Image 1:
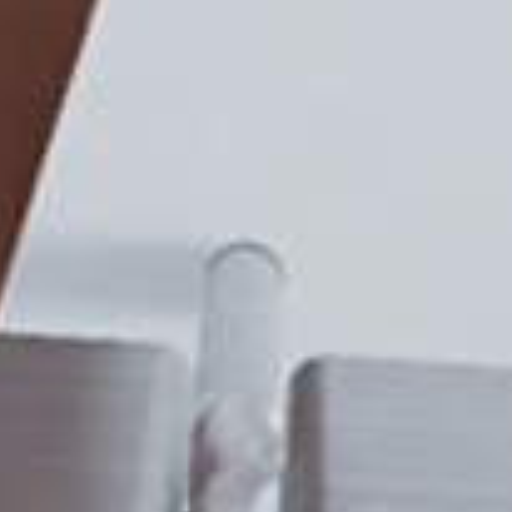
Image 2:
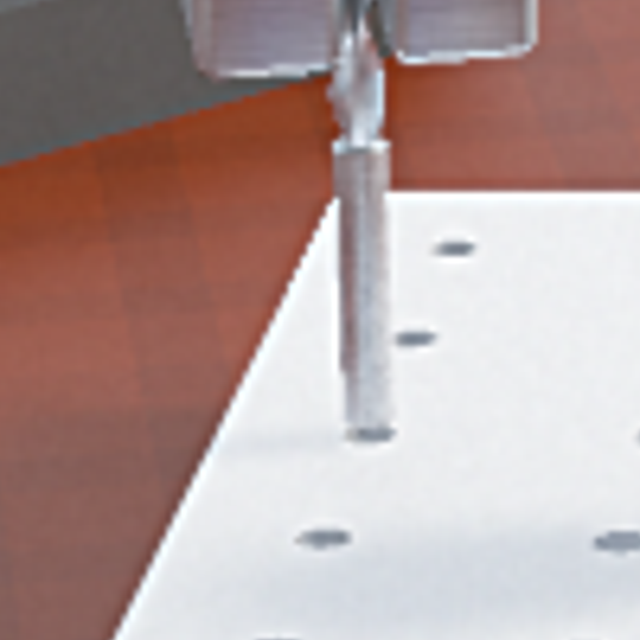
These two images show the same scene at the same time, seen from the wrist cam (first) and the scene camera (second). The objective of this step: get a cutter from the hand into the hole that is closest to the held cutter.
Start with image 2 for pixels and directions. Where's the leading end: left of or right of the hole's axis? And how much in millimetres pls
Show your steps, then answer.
Leading end at (369, 423), hole at (369, 435)
Gap along the axis ≈ 1.0 mm
Pushed straight in, it lands at (369, 434)
Its miss has a component of 0.4 px right
Scale that way ≈ 11.39 px/mm
Offset = 0.4 / 11.39 = 0.0 mm
Answer: 0.0 mm
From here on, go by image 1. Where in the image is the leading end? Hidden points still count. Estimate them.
(244, 285)
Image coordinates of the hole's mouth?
(244, 281)
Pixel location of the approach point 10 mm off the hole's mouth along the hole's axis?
(240, 332)
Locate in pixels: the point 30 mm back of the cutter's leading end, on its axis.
(233, 465)
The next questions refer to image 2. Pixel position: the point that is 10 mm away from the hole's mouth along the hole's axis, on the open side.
(365, 326)
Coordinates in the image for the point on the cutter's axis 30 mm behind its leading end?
(357, 91)
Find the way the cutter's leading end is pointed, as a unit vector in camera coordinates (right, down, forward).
[0.07, 0.88, 0.47]
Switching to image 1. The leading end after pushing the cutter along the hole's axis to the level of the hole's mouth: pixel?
(245, 280)
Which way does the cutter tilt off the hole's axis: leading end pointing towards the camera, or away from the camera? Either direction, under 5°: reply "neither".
neither
